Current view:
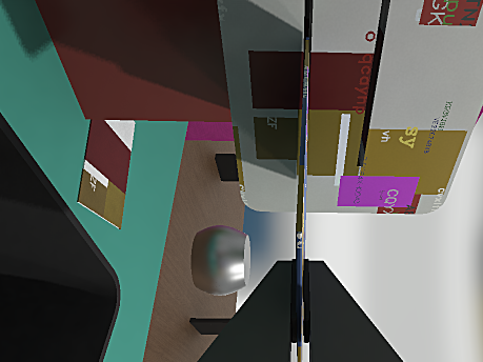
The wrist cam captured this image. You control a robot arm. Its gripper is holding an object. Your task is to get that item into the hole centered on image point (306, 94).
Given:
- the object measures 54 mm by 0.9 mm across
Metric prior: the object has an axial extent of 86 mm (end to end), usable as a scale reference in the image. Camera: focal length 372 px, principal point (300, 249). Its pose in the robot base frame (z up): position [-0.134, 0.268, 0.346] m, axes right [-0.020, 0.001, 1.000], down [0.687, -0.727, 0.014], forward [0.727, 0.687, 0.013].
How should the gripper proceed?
Move the object 9 mm nearer to the camera. Then slide it straight in.
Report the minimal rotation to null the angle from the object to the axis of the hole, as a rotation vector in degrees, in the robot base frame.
[-2, 0, 1]
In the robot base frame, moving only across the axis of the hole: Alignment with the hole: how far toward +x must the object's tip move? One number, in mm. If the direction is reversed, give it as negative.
-9
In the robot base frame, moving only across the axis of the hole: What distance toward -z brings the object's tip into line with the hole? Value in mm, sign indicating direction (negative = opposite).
0
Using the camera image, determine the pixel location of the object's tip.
(306, 122)
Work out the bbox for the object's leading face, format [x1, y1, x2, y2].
[304, 42, 309, 183]
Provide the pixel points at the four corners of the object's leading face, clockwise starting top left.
(306, 42), (309, 42), (306, 183), (304, 183)
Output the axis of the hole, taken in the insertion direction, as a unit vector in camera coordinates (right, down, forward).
[0.00, -0.73, 0.69]
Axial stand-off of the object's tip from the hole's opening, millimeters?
2 mm
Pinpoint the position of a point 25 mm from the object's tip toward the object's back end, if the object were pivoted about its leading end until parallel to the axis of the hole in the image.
(307, 163)
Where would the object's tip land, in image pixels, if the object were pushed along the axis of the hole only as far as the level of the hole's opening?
(306, 120)
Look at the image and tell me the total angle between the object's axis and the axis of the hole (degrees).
2.1°
